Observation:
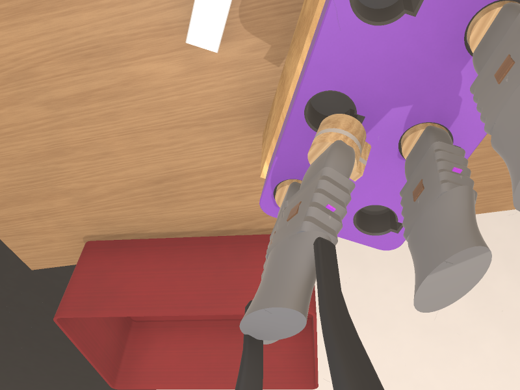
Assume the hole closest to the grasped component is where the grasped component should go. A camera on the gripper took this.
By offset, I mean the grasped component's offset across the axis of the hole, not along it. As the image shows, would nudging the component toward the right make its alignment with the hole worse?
Yes
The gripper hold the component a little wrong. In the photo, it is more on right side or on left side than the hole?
Right side
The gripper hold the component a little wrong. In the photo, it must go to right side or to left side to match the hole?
Left side
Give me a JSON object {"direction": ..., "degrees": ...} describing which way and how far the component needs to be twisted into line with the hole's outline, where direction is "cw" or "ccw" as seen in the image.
{"direction": "ccw", "degrees": 14.4}
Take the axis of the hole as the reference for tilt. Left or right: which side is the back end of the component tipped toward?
Left
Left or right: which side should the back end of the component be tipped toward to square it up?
Right
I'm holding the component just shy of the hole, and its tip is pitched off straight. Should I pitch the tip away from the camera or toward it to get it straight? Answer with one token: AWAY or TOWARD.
AWAY
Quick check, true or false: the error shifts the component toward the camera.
False
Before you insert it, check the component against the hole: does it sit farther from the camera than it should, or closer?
Farther
